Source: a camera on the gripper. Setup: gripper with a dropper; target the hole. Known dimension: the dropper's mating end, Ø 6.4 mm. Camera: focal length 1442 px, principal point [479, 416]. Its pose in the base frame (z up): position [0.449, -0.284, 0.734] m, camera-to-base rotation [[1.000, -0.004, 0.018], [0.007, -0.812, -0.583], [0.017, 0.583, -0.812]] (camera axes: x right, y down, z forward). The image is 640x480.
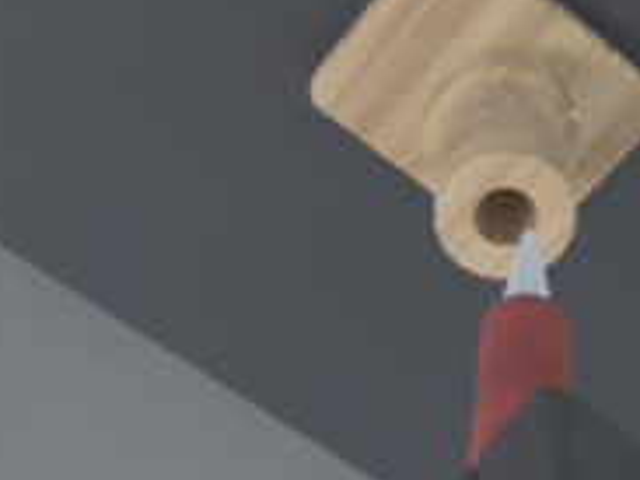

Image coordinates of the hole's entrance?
[505, 217]
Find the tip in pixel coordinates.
[529, 234]
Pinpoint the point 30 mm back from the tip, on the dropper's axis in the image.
[523, 377]
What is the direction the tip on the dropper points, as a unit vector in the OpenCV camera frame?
[0.05, -0.58, 0.81]
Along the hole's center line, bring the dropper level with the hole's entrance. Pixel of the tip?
[527, 212]
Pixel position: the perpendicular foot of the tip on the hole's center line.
[506, 239]
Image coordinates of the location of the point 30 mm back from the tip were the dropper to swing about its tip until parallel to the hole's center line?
[542, 377]
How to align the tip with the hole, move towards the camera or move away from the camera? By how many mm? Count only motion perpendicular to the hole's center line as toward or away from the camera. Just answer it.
Away, 0.4 mm
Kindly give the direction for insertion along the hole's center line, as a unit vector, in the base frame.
[0.00, 0.00, -1.00]
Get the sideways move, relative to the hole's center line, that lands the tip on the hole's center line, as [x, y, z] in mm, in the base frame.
[-2.6, -0.7, 0.0]
